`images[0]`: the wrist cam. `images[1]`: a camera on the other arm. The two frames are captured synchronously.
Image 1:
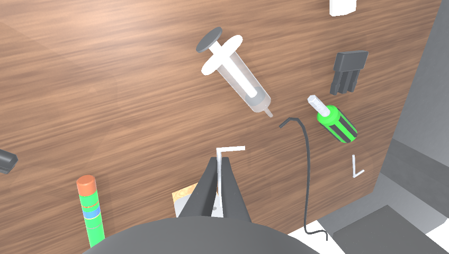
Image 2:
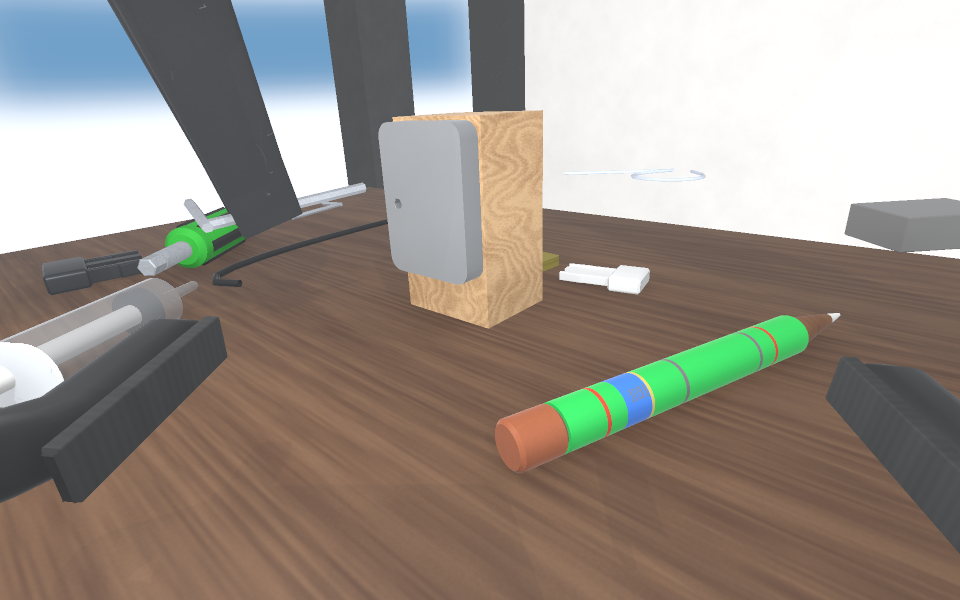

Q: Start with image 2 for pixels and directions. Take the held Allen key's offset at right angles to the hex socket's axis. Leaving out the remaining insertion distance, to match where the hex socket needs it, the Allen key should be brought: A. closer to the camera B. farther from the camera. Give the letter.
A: A
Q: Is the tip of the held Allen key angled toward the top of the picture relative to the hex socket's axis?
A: Yes
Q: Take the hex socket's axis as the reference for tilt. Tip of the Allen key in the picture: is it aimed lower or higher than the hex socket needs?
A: higher
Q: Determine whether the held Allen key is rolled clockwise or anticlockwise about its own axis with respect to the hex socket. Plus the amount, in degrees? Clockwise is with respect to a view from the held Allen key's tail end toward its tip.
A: Unclear from this view: probably between 22.0° clockwise and 18.0° anticlockwise. I'd look again from closer, or from another side.
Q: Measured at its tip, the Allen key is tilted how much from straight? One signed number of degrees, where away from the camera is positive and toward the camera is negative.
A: -11.9°
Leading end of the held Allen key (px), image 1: (220, 205)
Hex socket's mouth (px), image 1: (214, 208)
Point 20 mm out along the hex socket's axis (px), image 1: (209, 194)
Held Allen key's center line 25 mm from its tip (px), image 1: (220, 182)
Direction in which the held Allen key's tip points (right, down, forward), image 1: [0.02, 0.90, 0.43]
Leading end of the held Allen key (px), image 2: (364, 187)
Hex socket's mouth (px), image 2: (397, 204)
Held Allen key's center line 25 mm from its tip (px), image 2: (300, 202)
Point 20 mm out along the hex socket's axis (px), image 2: (356, 213)
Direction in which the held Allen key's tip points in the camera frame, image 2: [0.78, -0.34, 0.53]
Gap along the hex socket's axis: 11 mm
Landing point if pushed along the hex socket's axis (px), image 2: (386, 183)
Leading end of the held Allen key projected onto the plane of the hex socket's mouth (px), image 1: (222, 212)
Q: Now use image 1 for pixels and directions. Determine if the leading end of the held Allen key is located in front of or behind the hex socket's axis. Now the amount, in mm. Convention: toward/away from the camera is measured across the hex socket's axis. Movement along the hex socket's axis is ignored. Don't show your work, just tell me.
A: 7 mm in front
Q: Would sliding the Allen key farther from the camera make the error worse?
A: No
